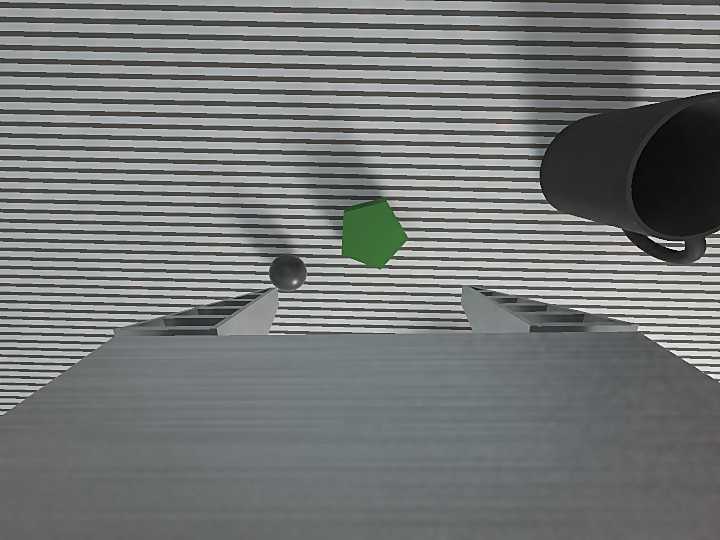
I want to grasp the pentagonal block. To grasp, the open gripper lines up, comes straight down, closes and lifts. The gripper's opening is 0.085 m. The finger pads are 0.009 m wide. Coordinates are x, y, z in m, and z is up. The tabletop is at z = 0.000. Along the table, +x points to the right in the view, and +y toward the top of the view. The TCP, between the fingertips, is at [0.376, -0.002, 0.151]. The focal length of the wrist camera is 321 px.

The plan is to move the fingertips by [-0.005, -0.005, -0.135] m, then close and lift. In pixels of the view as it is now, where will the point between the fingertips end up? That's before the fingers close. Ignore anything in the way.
[361, 237]

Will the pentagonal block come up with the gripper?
Yes

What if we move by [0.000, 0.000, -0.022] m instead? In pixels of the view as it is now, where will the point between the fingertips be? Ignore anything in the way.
[367, 278]

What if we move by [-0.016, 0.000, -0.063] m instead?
[344, 256]
